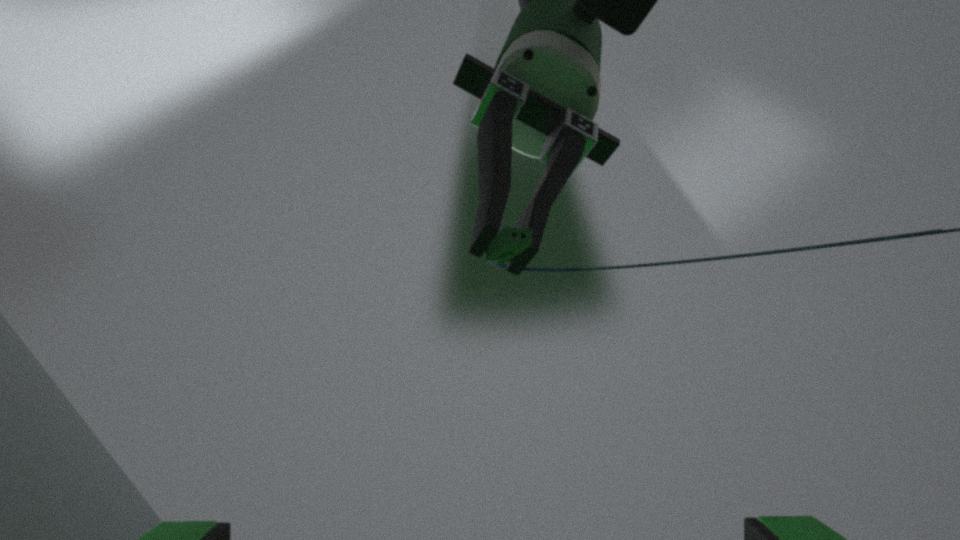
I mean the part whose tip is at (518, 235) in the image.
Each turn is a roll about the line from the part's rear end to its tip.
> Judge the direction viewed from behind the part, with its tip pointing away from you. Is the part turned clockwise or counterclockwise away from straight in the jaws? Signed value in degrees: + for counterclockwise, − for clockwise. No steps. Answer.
-22.8
